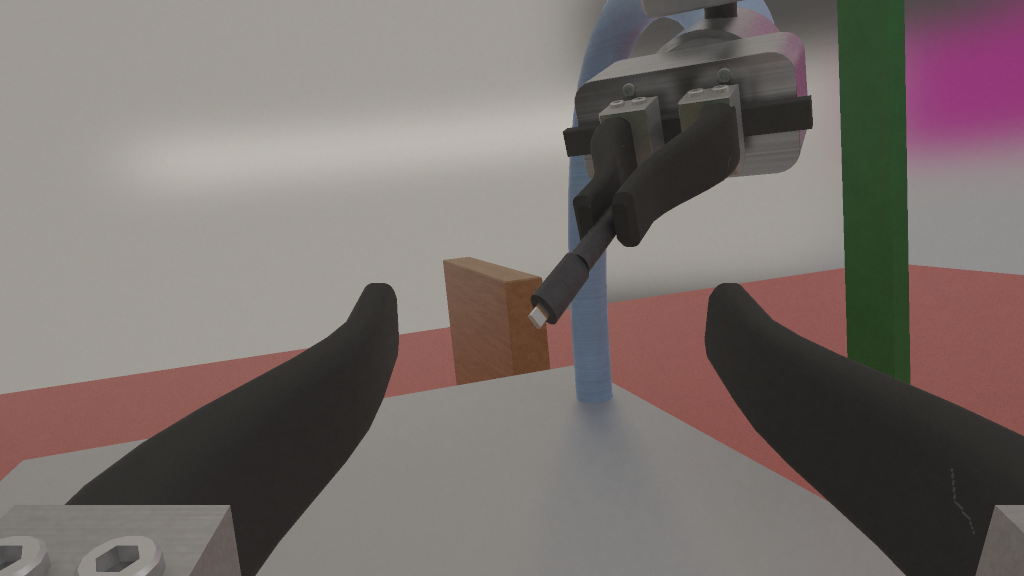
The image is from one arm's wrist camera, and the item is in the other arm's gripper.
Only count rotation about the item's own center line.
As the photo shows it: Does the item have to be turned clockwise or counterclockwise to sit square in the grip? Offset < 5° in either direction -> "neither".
clockwise

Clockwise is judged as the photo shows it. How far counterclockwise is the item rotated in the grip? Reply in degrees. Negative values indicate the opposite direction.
28

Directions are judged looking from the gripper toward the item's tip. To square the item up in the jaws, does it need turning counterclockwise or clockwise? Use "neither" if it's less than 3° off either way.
counterclockwise

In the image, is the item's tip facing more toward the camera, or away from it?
toward
